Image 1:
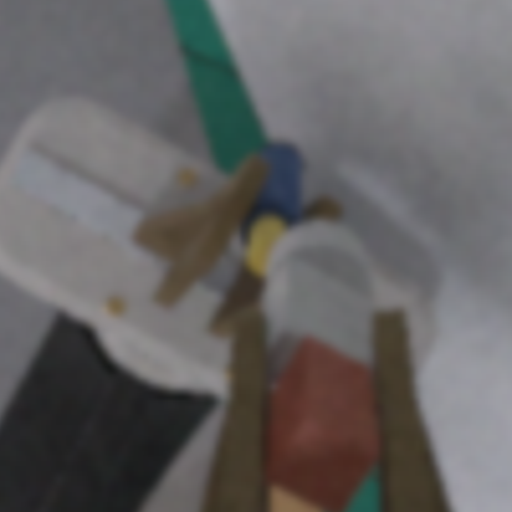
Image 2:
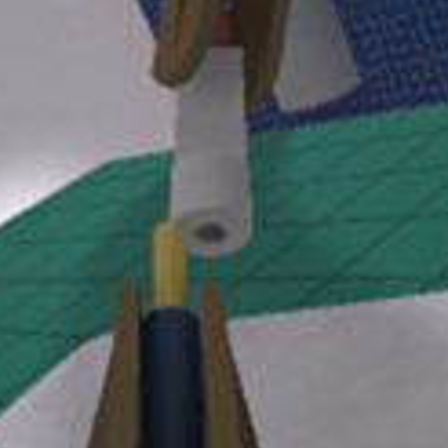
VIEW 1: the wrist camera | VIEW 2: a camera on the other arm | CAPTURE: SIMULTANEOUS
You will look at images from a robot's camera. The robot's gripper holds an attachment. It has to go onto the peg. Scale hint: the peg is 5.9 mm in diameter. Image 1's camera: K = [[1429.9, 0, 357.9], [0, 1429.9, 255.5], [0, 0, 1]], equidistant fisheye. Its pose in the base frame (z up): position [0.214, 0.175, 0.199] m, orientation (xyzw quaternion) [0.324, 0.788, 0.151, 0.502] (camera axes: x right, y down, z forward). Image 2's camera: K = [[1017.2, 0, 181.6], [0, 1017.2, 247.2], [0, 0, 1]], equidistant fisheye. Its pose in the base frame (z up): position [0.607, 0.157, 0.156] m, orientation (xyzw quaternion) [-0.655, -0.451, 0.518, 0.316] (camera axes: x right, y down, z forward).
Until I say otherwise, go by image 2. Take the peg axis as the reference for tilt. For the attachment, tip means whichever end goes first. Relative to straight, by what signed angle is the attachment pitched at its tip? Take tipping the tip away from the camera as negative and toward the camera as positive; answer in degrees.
-3°

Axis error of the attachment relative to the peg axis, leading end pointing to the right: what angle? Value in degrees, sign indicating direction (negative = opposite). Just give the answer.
-2

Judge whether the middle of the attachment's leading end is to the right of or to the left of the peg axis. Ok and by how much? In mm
Right, 8 mm

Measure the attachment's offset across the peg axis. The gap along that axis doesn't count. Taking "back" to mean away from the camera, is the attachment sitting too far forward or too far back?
too far back
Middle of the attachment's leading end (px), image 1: x=318, y=270
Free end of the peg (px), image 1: x=265, y=258
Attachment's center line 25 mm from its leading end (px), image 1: x=319, y=319
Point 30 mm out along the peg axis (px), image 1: x=259, y=303
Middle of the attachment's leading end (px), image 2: x=210, y=233
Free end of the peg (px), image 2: x=169, y=228
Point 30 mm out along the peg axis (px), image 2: x=167, y=119
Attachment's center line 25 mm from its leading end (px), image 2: x=210, y=137
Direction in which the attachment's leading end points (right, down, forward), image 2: [-0.01, 0.81, -0.58]
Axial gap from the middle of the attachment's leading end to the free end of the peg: 1 mm
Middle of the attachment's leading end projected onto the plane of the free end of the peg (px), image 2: x=210, y=236
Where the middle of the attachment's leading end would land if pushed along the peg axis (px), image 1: x=318, y=269

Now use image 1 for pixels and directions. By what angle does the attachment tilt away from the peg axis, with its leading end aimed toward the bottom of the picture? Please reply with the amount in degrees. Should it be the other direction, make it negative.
-4
